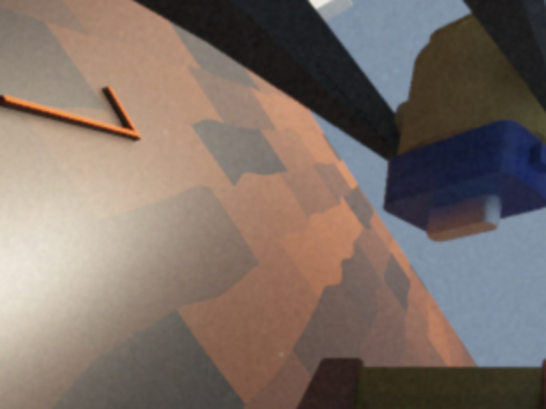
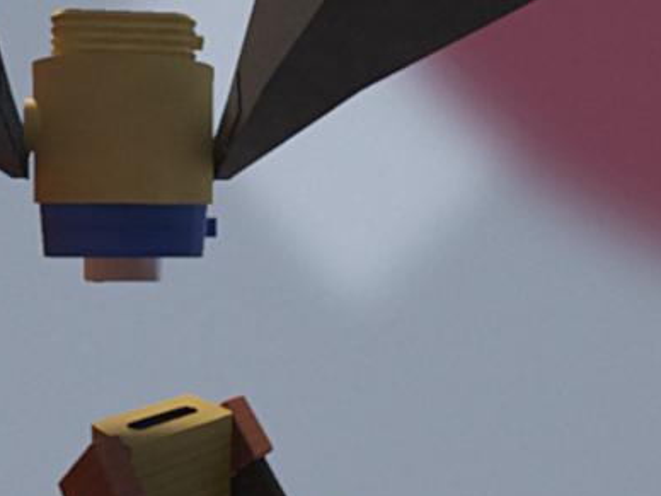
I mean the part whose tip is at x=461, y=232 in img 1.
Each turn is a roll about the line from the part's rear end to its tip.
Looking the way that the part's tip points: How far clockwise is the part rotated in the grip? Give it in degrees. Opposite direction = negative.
0
